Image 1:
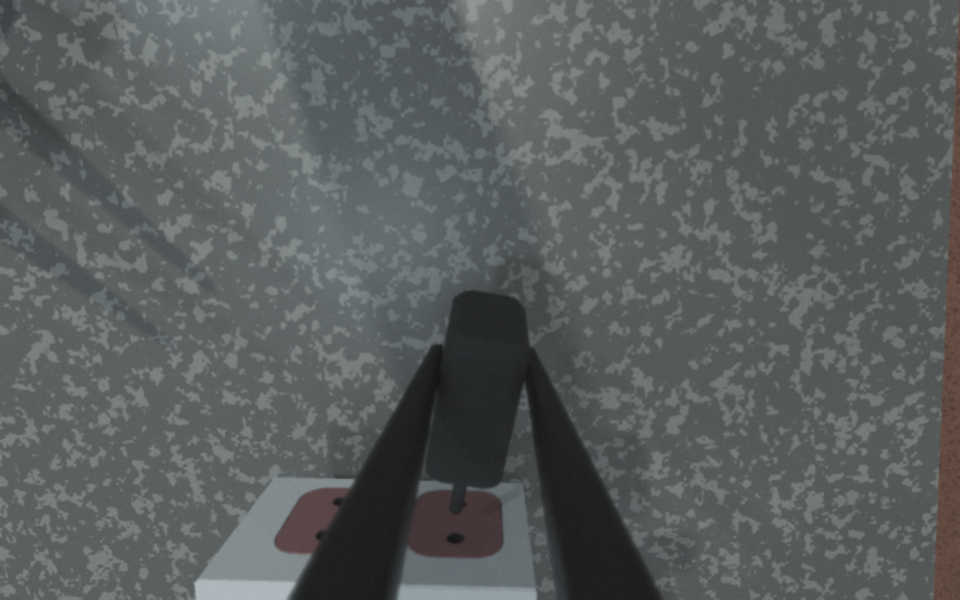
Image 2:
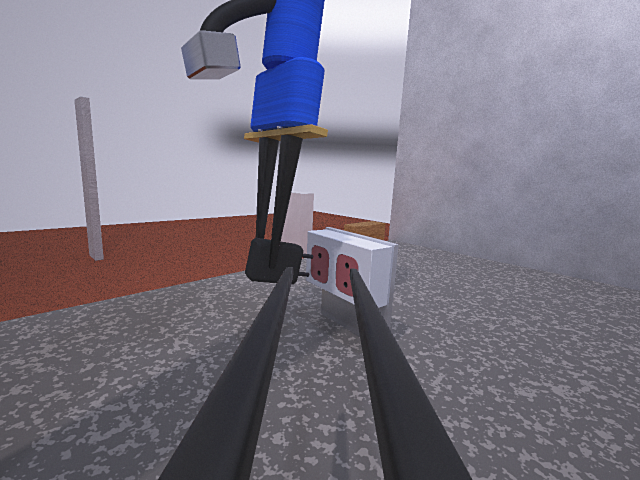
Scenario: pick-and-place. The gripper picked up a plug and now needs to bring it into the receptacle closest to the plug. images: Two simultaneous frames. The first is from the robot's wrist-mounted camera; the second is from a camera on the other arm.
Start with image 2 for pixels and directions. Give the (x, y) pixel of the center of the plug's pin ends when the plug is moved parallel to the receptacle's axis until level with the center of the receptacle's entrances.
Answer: x=319, y=264

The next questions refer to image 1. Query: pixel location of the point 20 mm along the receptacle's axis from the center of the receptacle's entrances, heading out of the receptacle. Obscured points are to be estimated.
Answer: x=457, y=465

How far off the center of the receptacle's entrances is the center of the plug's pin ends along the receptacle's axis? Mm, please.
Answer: 11.5 mm

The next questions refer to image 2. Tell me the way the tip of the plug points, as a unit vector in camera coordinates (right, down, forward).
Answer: [0.84, 0.14, 0.52]

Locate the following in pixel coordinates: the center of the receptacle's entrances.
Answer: x=319, y=264

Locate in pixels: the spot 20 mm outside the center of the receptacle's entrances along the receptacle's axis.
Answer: x=303, y=266

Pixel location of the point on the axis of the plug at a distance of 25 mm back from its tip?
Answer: x=288, y=263

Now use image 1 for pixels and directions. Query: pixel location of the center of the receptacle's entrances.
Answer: x=457, y=520

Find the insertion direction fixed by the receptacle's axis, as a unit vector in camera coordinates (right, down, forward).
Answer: [-0.02, 0.98, 0.19]

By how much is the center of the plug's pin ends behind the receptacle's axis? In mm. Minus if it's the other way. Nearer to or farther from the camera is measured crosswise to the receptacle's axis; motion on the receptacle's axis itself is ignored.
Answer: 0.0

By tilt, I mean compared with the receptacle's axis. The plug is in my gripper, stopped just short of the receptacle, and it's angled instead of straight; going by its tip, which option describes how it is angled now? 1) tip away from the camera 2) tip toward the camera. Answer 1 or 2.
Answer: 1

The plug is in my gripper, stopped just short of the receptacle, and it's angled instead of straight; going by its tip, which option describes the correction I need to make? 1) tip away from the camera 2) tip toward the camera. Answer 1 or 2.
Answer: 2

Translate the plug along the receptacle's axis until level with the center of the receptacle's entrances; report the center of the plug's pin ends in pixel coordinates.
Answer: x=457, y=520

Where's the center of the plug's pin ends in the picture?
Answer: x=457, y=488

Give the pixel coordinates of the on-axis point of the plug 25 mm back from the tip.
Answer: x=469, y=427

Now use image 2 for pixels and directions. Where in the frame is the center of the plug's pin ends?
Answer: x=310, y=265

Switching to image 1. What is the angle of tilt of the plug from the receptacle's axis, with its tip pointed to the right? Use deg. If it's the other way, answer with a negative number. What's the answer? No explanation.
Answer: -8

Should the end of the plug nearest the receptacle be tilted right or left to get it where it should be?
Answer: right
